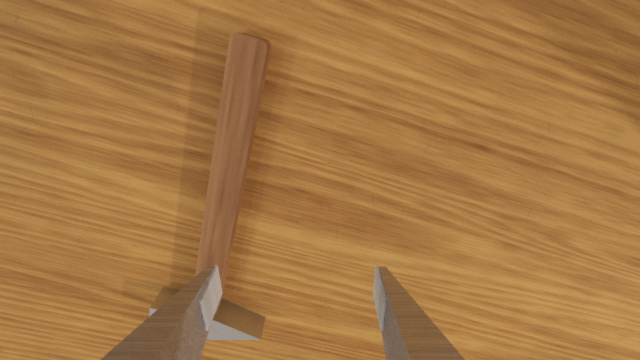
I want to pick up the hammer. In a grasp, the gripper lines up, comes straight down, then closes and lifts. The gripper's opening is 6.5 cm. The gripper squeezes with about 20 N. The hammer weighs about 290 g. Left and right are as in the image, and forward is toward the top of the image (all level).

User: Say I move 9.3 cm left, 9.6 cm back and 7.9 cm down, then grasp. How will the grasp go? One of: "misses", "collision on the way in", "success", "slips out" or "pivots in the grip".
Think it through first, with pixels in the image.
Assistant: Open fingertips: [146, 302] and [230, 302]
Their height above the table: 1.1 cm
Way in: clear.
The fingers overlap it by 1.1 cm from their tips.
Width at the pads: 5.2 cm
Once gripped, the pads press on it about 15° from head-on.
Weight: about 290 g
Center of mass: [202, 301], 1.3 cm horizontally from the middle of where it's gripped
The pads can hold that.
Answer: success

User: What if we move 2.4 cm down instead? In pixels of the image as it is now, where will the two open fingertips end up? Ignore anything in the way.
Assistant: [234, 244] and [366, 244]

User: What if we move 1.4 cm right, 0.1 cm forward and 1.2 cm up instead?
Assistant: [247, 298] and [415, 298]

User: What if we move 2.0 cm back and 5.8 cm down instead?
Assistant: [251, 238] and [357, 238]
